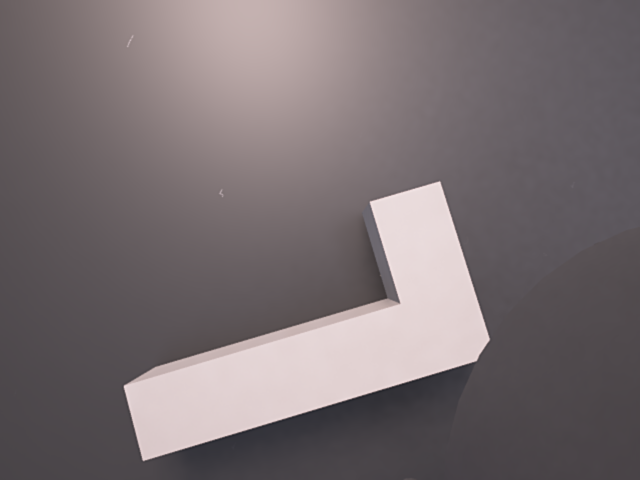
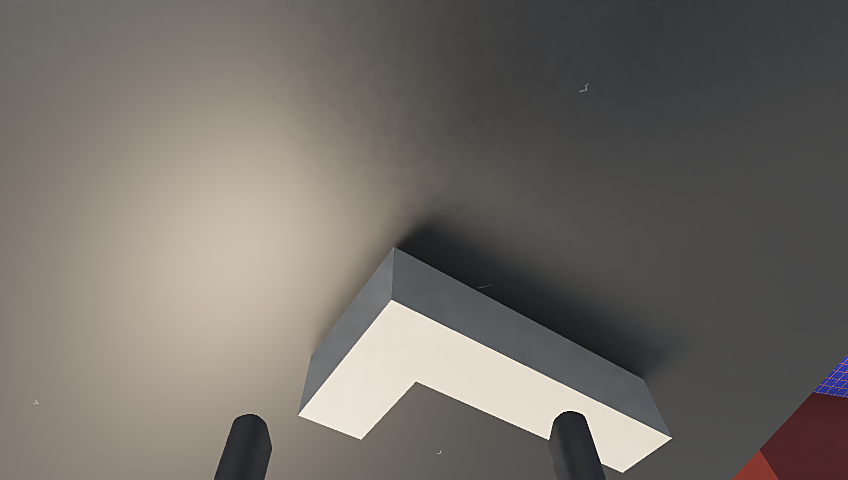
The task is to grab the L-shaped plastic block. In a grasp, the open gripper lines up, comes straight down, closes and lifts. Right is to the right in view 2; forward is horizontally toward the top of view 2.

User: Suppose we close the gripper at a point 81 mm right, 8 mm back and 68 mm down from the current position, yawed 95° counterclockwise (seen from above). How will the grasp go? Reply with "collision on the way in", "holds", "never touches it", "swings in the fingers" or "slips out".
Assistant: collision on the way in
